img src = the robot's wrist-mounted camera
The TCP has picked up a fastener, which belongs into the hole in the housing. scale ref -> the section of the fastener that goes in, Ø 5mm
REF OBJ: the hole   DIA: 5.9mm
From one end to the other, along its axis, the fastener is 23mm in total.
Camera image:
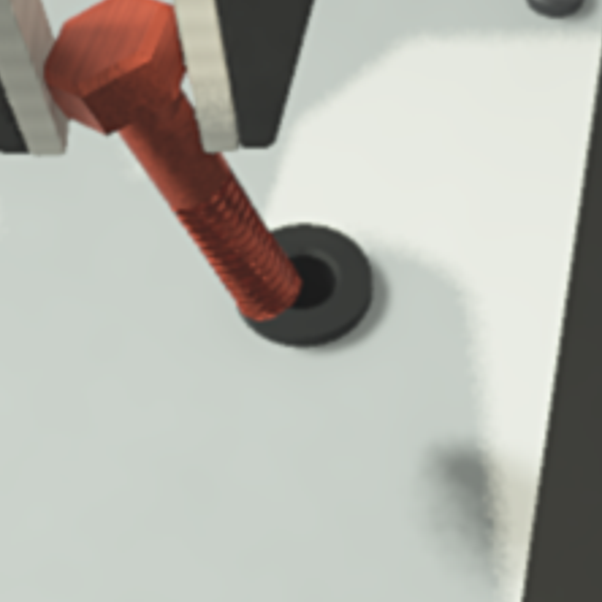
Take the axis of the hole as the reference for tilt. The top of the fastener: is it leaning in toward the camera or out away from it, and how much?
Out away from the camera, 9 degrees
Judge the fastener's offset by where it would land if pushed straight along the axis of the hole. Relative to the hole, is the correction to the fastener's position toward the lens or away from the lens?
Away from the lens
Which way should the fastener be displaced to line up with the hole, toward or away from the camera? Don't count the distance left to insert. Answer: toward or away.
away
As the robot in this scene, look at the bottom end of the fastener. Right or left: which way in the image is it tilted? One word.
right
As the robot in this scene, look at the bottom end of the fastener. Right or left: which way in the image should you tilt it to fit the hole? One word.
left
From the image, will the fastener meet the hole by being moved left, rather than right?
No
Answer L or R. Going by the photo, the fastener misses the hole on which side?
L
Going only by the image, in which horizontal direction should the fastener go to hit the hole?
Rightward
